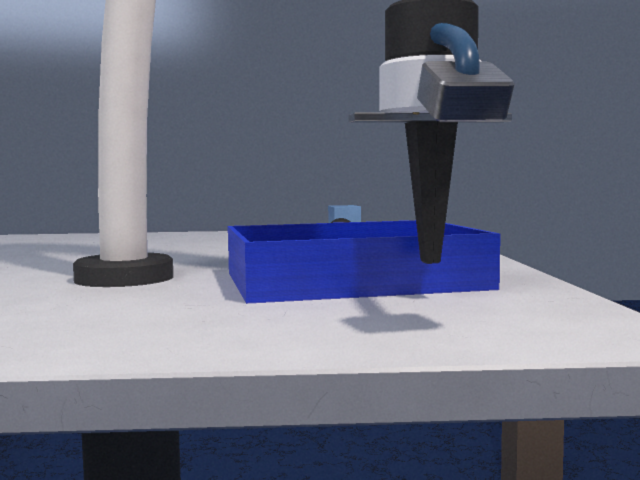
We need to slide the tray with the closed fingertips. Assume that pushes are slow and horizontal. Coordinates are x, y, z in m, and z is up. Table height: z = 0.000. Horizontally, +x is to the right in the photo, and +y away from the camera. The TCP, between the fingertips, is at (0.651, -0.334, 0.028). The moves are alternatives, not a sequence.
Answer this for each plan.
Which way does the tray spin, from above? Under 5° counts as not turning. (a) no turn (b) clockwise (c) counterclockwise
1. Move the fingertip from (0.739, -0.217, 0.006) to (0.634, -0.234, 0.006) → a
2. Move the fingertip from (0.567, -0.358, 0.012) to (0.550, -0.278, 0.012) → b
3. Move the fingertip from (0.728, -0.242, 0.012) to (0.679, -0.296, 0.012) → b
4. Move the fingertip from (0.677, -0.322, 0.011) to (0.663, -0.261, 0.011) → c
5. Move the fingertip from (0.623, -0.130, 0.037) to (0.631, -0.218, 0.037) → b
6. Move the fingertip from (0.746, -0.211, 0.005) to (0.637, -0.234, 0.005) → a
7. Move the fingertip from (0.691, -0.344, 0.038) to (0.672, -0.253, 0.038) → c
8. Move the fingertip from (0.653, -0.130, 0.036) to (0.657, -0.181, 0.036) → b
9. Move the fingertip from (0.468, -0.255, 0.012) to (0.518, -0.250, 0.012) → a
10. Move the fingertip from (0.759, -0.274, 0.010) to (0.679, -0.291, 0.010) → b
